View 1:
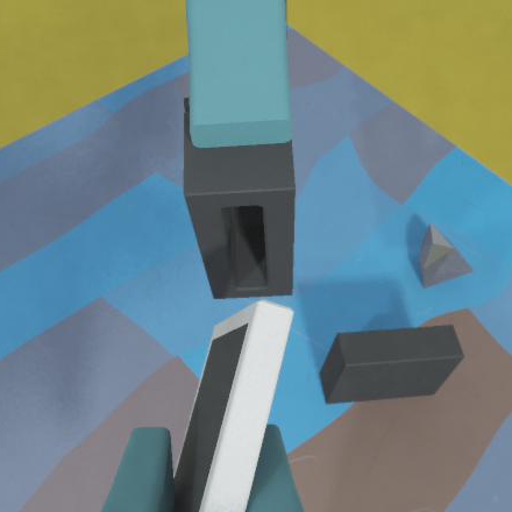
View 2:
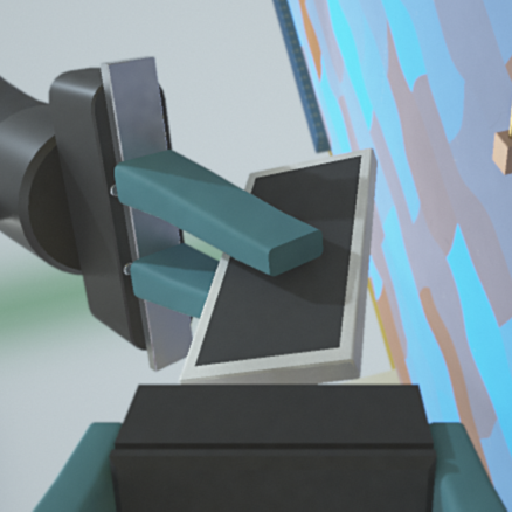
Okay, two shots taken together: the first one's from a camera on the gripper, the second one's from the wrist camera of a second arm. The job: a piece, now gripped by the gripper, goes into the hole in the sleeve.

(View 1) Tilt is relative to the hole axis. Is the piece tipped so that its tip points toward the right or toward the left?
Its tip points toward the right.
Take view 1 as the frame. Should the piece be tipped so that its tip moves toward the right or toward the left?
Its tip should move toward the left.
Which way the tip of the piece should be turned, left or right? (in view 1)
It should be turned to the left.
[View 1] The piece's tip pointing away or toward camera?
toward
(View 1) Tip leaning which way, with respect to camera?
Toward the camera.
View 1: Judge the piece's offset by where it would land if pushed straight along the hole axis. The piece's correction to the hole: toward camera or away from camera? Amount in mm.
Away from camera, 4 mm.
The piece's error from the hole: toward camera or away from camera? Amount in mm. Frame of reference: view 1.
Toward camera, 4 mm.
